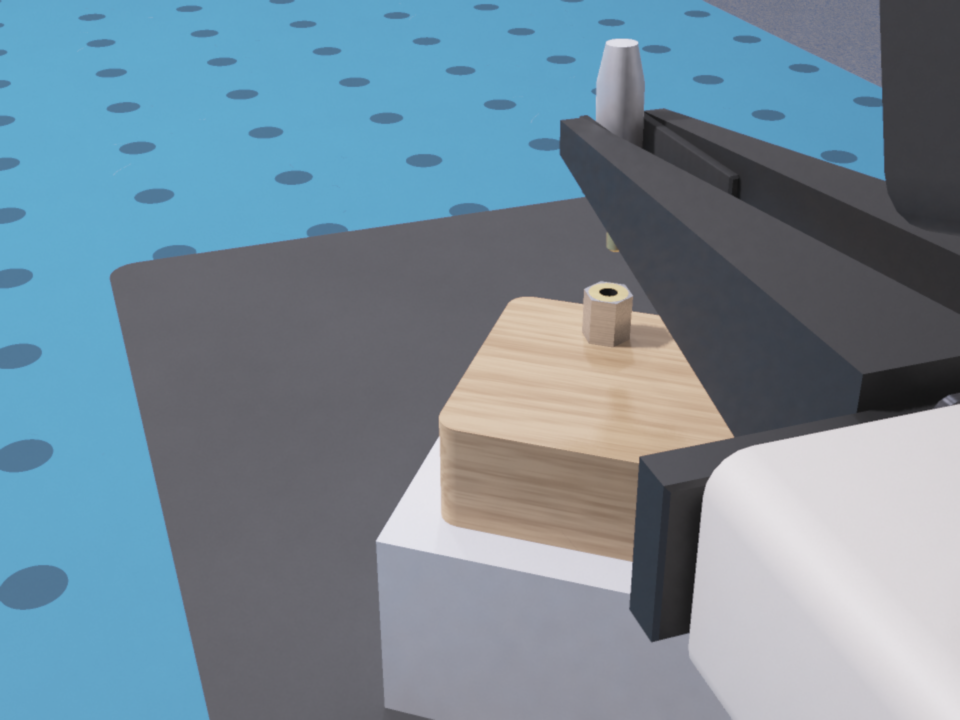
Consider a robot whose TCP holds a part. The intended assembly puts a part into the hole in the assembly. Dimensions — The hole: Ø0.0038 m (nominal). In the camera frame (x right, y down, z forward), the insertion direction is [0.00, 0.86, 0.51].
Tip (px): (615, 249)
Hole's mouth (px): (608, 292)
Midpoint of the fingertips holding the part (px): (608, 128)
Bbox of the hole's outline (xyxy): [598, 288, 618, 296]
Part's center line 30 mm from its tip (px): (620, 93)
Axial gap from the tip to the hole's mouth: 9.9 mm
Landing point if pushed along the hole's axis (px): (612, 295)
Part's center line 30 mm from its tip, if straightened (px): (625, 94)
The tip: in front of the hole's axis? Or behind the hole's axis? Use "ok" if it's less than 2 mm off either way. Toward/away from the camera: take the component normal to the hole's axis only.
ok
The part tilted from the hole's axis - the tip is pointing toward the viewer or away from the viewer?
Toward
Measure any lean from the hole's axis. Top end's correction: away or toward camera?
toward
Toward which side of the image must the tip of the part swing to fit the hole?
Left
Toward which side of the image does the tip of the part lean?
Right
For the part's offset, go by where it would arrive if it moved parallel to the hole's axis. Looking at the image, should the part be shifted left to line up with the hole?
Yes
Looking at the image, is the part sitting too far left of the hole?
No
